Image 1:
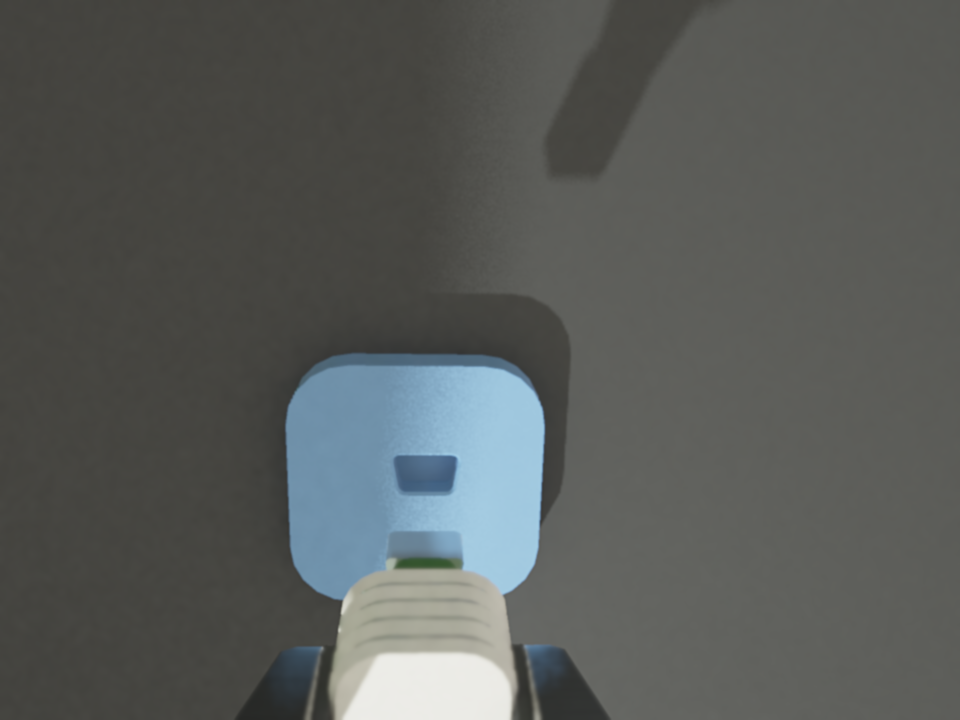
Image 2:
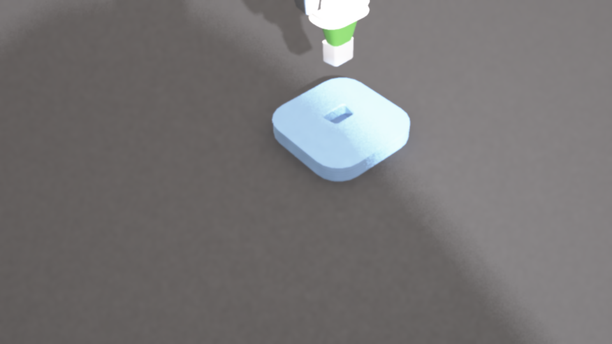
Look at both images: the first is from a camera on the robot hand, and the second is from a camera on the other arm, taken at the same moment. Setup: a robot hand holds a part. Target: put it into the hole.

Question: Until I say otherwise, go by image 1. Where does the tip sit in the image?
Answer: (425, 549)

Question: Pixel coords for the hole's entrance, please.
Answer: (425, 474)

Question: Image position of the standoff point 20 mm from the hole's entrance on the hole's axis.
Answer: (425, 523)

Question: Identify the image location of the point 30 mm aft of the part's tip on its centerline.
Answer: (423, 665)

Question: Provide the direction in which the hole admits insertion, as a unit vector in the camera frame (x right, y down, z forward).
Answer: [-0.05, -0.30, 0.95]

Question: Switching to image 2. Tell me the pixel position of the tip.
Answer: (339, 58)

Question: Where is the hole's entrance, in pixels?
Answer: (339, 114)

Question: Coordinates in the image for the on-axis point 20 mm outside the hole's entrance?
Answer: (339, 76)

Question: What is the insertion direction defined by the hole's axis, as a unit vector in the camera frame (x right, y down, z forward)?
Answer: [0.05, 0.69, 0.72]

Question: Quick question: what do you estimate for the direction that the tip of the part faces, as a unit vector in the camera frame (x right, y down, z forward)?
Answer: [0.05, 0.69, 0.72]

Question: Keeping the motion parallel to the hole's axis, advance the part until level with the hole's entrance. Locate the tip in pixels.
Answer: (339, 114)

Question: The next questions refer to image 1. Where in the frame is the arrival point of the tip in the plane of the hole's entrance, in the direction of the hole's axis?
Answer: (425, 474)

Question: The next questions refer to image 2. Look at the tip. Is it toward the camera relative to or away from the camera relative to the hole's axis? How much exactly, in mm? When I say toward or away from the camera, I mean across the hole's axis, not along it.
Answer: 0.0 mm
